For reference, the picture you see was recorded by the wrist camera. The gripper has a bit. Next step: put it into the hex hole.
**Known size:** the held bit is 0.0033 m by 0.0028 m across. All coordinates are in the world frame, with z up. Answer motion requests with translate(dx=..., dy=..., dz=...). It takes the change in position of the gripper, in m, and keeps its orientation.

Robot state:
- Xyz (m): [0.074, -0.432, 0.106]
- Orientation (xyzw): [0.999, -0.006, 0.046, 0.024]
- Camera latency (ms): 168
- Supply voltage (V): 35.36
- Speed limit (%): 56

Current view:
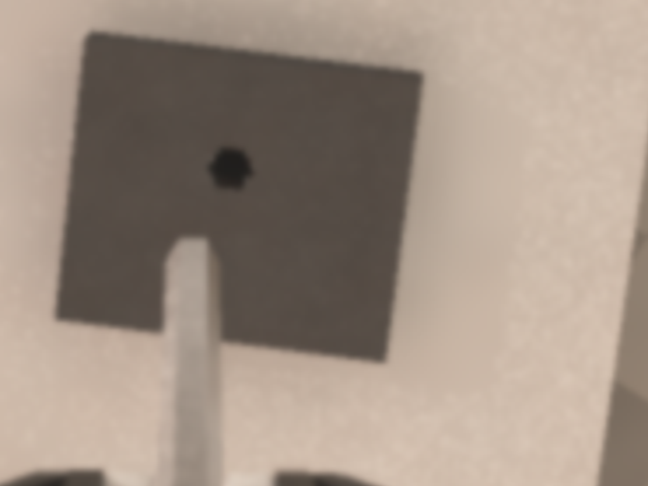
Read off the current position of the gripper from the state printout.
[0.074, -0.432, 0.106]
